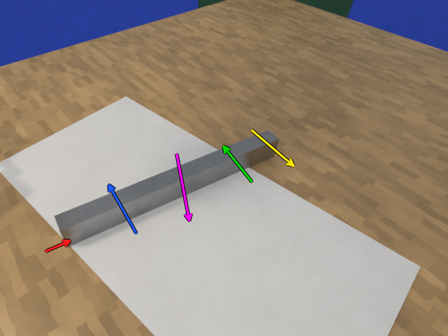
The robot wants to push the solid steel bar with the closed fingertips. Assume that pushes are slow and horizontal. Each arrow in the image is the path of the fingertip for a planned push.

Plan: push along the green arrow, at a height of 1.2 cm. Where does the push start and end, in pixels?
From [251, 181] to [223, 146]

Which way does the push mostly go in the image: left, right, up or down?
up

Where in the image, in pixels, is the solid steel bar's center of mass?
[179, 182]

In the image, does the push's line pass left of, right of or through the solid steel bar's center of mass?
Right of it

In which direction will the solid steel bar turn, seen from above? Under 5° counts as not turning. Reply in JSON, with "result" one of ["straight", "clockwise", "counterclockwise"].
{"result": "counterclockwise"}
